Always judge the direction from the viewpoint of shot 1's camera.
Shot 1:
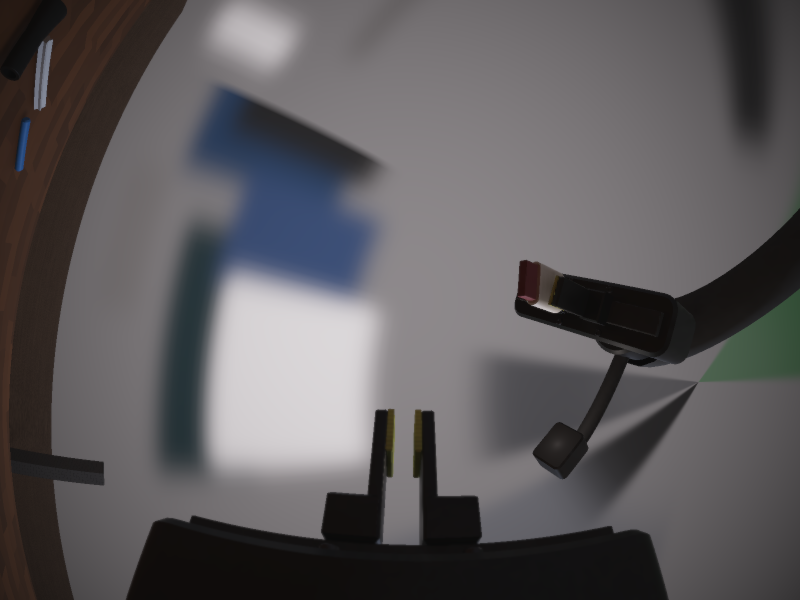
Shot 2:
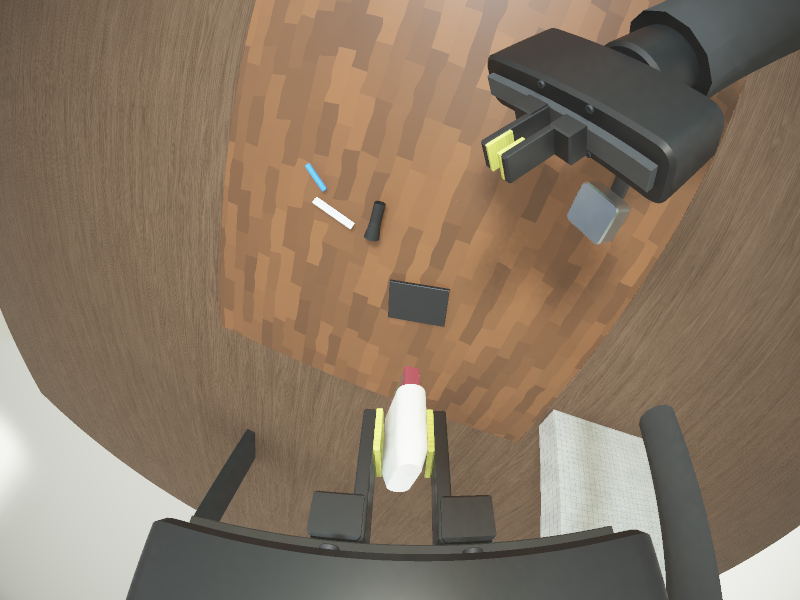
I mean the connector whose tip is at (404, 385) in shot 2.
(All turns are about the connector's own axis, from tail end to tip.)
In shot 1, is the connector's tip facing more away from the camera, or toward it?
toward
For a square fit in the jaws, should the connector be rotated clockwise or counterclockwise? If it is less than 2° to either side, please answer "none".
clockwise
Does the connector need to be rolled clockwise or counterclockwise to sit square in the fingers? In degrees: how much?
15.7° clockwise
